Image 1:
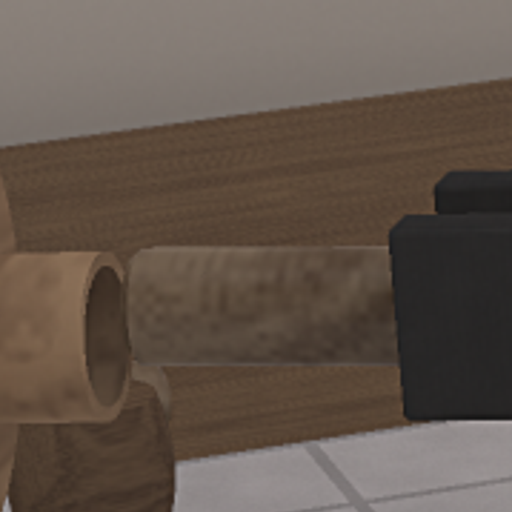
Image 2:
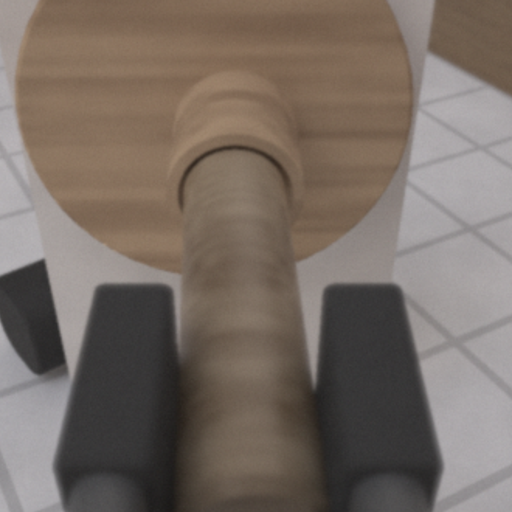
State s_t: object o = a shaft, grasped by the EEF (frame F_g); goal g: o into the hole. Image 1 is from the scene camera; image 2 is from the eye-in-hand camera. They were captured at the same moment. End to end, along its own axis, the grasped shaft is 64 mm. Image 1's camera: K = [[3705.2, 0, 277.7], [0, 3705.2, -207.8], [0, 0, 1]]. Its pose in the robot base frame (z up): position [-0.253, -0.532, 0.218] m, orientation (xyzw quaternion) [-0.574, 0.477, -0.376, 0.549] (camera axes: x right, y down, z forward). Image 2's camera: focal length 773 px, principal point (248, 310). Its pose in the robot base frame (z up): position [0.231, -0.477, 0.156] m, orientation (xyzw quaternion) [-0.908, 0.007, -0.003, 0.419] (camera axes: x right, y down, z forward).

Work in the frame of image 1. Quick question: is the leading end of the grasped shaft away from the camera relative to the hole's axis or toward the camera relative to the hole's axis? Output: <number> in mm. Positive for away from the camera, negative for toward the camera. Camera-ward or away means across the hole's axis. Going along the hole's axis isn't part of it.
-1.2
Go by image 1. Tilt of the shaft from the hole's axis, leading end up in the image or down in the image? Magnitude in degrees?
1.0 degrees up
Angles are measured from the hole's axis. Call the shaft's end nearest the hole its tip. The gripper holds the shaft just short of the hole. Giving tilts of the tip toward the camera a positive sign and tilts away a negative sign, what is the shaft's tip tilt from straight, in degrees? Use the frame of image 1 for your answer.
+1.9°
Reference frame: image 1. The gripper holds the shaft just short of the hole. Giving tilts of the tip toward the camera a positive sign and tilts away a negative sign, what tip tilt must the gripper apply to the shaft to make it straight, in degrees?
-1.9°
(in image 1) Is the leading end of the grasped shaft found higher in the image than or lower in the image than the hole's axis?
Higher
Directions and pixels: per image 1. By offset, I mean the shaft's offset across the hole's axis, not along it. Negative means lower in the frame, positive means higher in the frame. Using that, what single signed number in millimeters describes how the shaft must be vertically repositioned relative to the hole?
-4.0 mm
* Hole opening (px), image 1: (107, 336)
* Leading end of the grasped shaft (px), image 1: (134, 307)
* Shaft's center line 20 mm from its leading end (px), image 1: (271, 306)
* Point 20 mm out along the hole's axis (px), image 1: (242, 333)
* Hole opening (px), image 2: (235, 197)
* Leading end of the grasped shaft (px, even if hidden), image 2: (234, 189)
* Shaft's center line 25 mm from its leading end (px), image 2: (239, 287)
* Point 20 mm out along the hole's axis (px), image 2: (235, 267)
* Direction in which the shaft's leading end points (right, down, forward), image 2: [-0.04, -0.67, 0.74]
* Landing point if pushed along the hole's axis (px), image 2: (234, 175)
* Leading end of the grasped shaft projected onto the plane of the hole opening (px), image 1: (104, 308)
